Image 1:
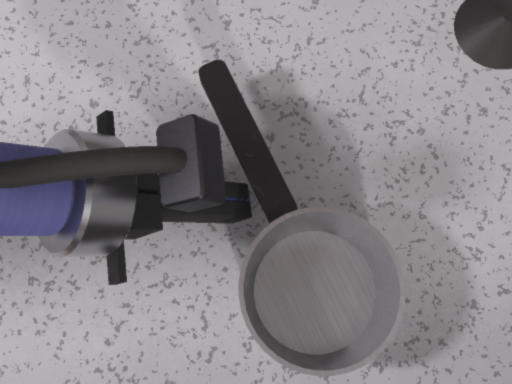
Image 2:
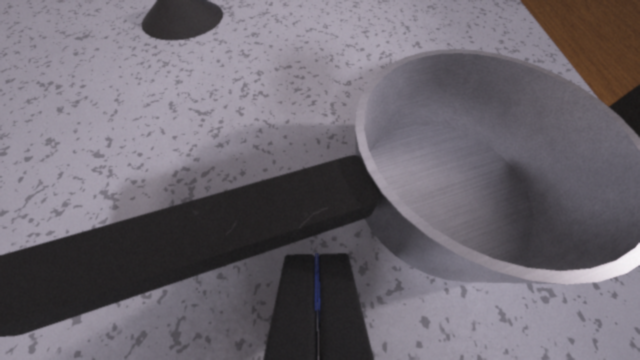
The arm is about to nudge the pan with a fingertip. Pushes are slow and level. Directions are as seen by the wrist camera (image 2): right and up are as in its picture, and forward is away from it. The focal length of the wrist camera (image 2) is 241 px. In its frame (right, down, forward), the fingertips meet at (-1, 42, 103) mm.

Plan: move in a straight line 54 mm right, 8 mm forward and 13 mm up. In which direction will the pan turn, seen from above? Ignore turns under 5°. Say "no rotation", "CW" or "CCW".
CCW

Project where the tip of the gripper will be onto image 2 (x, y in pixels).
(434, 241)

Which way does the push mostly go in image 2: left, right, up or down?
right
